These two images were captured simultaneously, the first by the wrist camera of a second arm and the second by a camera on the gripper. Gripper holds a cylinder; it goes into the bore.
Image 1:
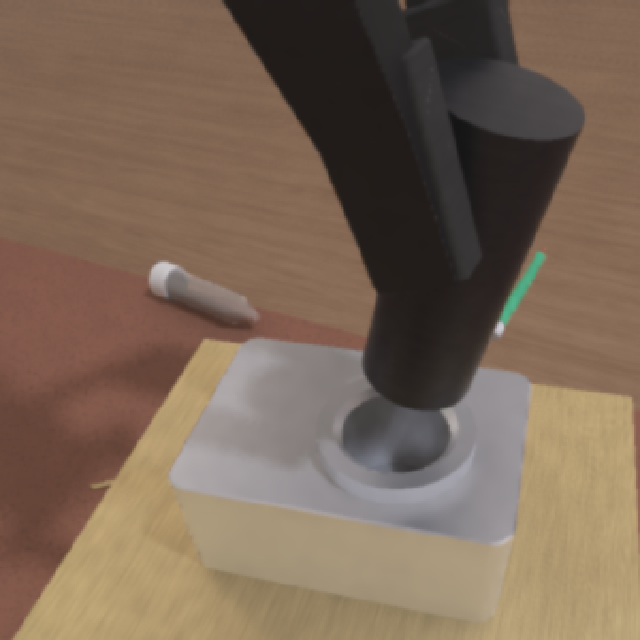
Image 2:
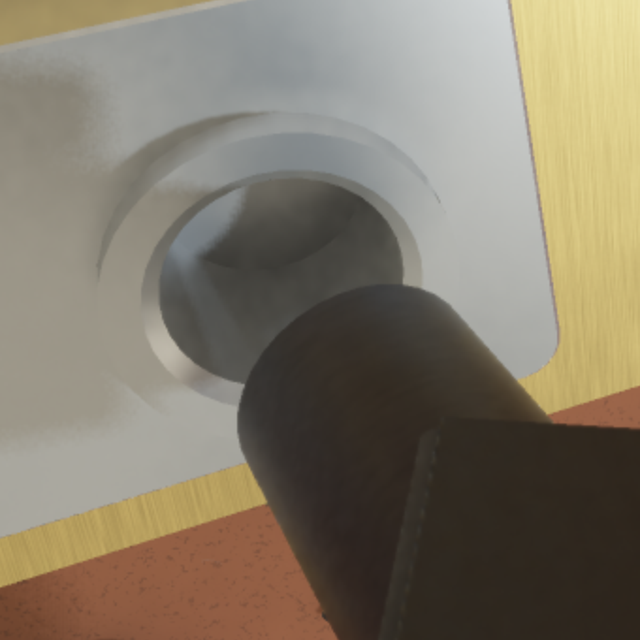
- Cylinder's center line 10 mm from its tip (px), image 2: (398, 448)
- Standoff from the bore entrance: 21.9 mm
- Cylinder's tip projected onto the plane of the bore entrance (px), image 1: (414, 432)
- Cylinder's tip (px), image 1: (417, 368)
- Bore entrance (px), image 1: (395, 426)
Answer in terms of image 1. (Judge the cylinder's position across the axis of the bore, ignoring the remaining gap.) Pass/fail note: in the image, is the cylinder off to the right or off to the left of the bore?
Off to the right
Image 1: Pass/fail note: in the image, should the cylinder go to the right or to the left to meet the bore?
To the left
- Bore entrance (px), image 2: (286, 294)
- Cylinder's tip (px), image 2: (361, 394)
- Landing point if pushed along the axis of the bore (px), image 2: (331, 289)
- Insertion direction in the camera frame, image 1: [0.03, 0.67, 0.74]
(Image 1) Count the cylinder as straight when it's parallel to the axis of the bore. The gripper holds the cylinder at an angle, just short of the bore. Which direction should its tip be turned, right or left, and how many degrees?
Right, 11 degrees
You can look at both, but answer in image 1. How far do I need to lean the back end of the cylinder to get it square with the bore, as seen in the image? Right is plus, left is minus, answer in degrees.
-11°
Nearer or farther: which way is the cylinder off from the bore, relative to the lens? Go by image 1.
Nearer
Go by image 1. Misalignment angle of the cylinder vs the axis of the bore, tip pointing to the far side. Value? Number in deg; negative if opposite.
+4
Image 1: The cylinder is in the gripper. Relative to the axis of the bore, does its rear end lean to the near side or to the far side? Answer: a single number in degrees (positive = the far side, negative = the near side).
-4
